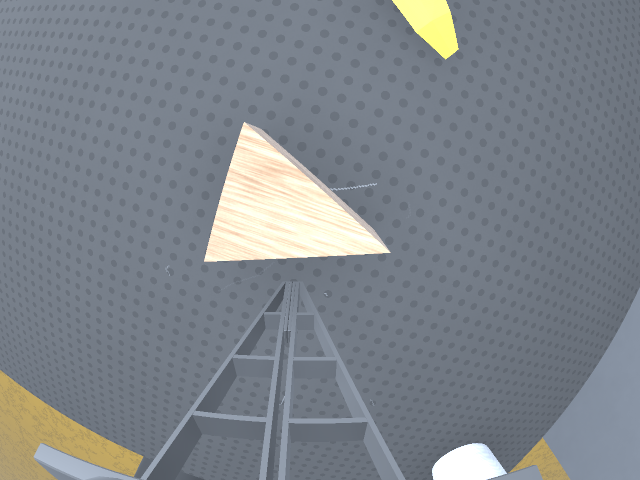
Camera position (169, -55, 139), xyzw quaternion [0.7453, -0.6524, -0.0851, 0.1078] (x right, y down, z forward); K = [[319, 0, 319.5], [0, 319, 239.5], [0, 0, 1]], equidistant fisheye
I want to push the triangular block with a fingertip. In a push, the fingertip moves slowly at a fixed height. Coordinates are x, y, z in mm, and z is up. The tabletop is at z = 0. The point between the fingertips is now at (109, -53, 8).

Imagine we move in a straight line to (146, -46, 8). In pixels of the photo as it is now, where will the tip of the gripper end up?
(285, 205)

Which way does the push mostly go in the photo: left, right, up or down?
up

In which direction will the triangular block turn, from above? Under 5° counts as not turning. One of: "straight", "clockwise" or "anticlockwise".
straight

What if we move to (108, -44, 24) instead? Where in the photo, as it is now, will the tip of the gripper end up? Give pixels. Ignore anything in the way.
(269, 303)
